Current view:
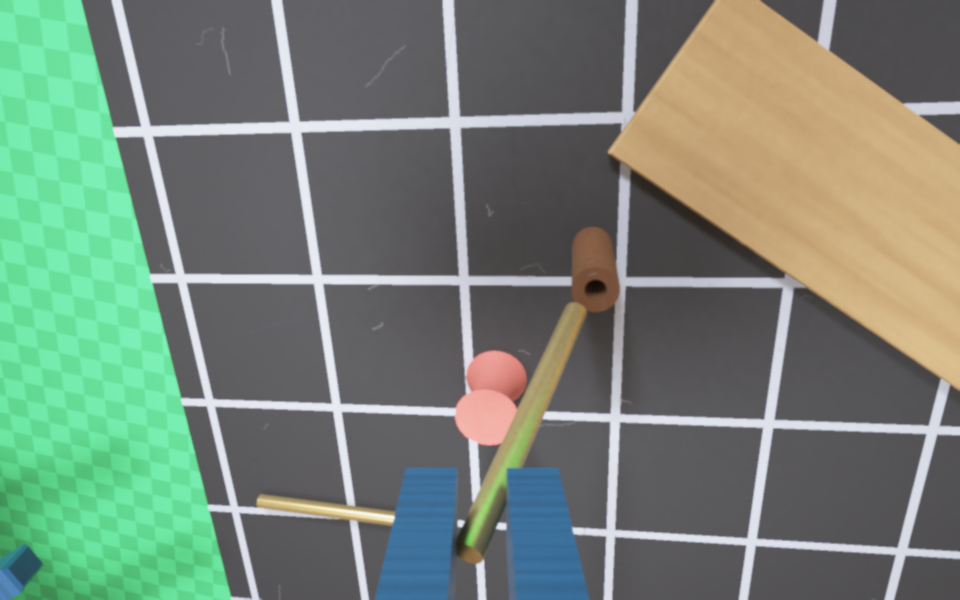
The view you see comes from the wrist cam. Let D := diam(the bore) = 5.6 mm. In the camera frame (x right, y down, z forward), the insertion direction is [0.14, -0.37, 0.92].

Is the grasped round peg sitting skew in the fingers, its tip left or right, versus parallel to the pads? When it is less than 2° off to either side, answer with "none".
Right
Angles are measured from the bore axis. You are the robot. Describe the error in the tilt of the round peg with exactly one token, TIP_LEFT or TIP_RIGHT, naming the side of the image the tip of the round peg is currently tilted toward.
TIP_RIGHT
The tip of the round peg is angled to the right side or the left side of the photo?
It is angled to the right side.
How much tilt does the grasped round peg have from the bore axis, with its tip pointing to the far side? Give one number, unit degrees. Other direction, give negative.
-15
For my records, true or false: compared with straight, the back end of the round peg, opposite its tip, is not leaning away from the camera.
False
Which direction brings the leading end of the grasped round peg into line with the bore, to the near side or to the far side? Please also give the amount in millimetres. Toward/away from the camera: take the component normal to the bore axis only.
0.5 mm to the far side
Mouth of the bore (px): [595, 289]
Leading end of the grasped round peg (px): [575, 311]
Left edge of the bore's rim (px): [584, 290]
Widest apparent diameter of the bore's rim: 22 px
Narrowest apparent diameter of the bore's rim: 20 px
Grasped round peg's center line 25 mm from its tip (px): [542, 385]
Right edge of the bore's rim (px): [606, 289]
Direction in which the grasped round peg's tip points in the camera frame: [0.38, -0.58, 0.72]
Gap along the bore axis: 14.7 mm
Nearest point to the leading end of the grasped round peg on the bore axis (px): [597, 312]
